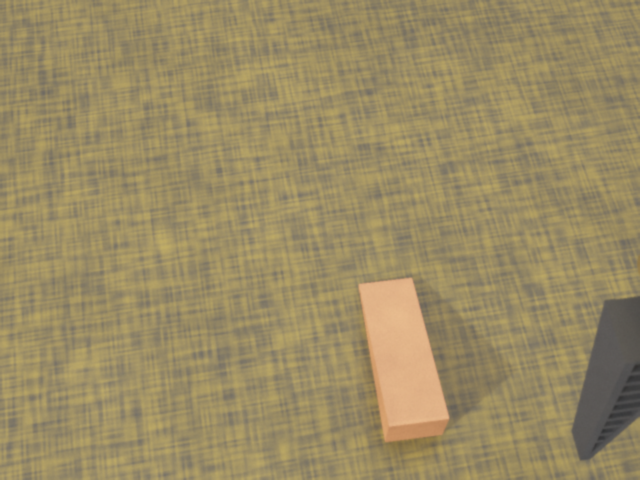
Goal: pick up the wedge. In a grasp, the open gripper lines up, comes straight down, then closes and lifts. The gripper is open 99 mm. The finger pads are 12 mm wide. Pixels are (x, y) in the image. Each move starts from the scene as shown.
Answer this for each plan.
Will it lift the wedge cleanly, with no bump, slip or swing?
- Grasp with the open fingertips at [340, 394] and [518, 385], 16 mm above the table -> Yes.
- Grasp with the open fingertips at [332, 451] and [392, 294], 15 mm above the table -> No.
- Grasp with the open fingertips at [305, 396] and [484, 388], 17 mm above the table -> Yes.
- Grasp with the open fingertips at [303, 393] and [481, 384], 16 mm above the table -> Yes.
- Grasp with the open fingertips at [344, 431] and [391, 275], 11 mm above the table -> No.
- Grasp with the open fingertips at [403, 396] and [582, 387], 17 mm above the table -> No.
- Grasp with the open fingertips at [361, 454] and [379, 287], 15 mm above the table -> No.
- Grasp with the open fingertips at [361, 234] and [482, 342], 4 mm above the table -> No.
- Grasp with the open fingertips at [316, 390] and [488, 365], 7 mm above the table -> Yes.
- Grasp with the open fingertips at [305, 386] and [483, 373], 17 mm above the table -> Yes.
